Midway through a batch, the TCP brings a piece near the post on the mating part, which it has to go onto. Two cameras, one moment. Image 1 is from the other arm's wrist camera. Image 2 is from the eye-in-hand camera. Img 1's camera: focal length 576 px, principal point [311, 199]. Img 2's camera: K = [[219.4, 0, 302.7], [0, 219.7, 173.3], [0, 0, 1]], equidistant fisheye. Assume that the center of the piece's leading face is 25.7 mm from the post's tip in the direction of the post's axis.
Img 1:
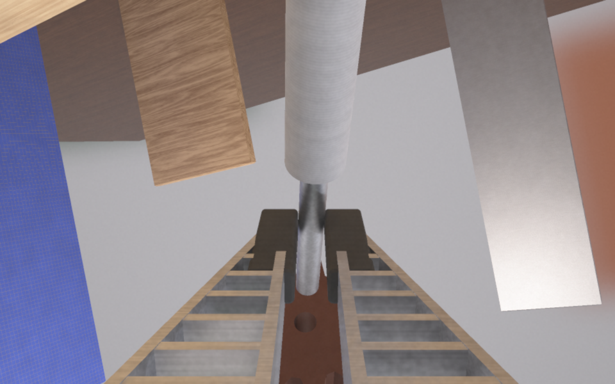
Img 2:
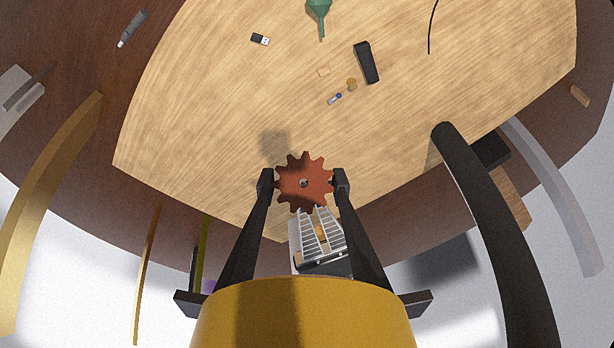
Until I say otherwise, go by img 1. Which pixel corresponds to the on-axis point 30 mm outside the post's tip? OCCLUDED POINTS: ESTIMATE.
[304, 335]
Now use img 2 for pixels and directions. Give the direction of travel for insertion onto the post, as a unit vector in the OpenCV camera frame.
[-0.04, 0.03, 1.00]
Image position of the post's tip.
[303, 184]
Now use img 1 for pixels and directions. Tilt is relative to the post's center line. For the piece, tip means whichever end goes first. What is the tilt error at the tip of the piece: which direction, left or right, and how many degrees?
Left, 2°
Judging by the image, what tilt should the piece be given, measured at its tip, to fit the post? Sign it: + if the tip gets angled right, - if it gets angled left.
2°
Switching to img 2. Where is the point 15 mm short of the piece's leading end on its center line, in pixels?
[303, 182]
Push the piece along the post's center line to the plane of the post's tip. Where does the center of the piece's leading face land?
[302, 182]
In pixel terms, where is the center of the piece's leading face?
[303, 182]
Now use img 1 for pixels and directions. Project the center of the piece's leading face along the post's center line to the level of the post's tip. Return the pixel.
[308, 279]
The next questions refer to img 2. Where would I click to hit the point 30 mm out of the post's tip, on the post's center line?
[304, 185]
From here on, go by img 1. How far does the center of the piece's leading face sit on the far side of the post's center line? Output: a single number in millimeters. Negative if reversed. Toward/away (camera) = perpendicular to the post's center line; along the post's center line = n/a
2.5
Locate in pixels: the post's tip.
[307, 286]
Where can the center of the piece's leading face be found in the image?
[305, 322]
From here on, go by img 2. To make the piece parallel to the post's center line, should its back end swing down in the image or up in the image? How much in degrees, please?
0 degrees
